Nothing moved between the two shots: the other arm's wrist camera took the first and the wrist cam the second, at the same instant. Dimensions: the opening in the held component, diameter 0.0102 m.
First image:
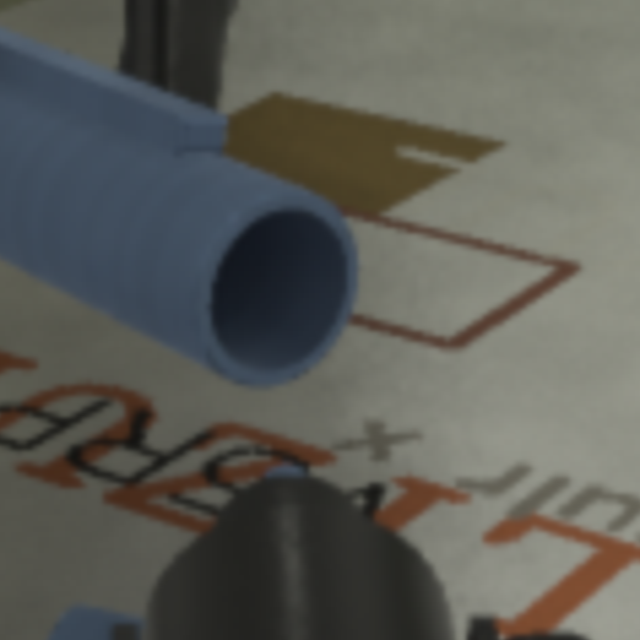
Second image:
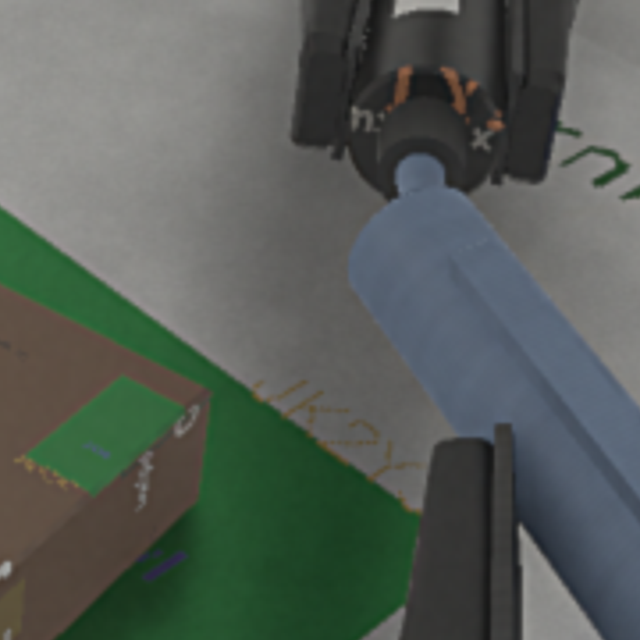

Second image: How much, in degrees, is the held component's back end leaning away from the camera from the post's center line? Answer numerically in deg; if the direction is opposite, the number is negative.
11

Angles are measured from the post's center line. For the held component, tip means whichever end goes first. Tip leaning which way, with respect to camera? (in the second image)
Toward the camera.

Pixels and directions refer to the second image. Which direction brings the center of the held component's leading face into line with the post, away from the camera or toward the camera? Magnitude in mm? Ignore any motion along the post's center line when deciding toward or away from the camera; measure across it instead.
4.1 mm away

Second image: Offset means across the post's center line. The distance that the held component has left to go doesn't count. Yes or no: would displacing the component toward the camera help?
No

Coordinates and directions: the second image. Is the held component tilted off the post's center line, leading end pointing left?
Yes

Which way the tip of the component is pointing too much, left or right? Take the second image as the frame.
It points too much to the left.
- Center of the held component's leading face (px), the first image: (280, 290)
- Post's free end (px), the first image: (285, 486)
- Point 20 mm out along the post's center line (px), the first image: (271, 309)
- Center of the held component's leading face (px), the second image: (411, 243)
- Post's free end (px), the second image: (417, 202)
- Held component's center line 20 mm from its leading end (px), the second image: (532, 401)
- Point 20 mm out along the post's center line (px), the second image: (404, 316)
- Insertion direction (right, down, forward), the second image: [-0.01, -0.35, 0.94]
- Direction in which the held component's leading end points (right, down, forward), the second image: [-0.52, -0.51, 0.69]
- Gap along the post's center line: 15.0 mm
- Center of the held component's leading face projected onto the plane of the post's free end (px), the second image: (420, 163)
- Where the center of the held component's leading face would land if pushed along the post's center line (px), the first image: (291, 423)

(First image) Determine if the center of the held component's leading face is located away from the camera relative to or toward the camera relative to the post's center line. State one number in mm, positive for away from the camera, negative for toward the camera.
-4.0

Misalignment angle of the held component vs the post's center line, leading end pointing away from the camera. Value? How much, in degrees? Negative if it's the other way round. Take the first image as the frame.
-7
